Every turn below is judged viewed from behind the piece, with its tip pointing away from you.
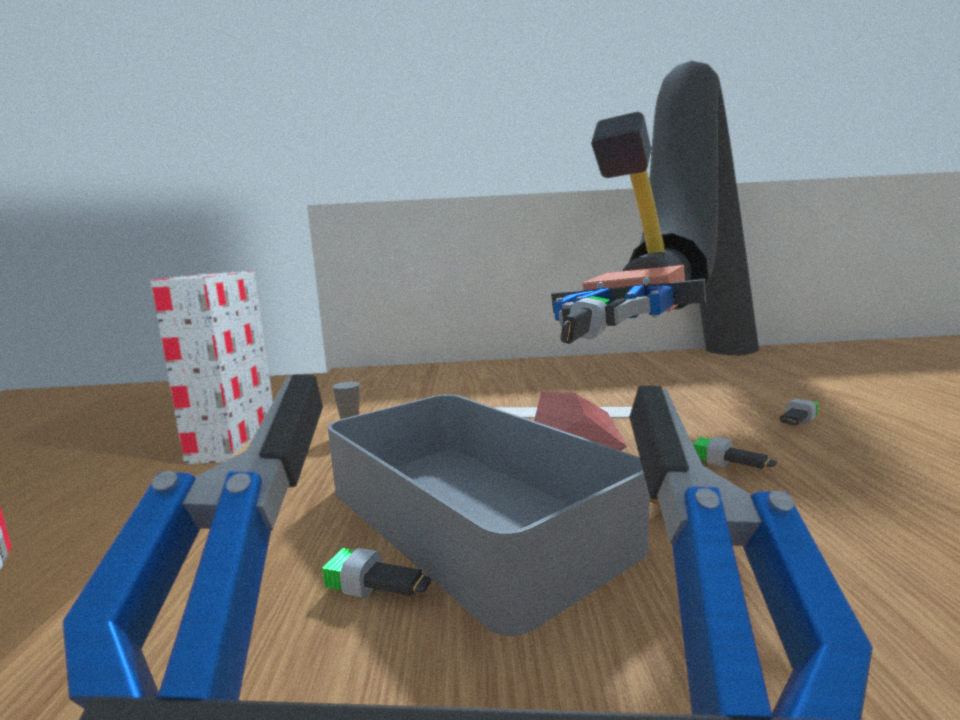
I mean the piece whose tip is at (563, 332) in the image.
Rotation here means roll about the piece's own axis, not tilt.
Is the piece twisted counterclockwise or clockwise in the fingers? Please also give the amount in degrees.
Counterclockwise, 16.4 degrees
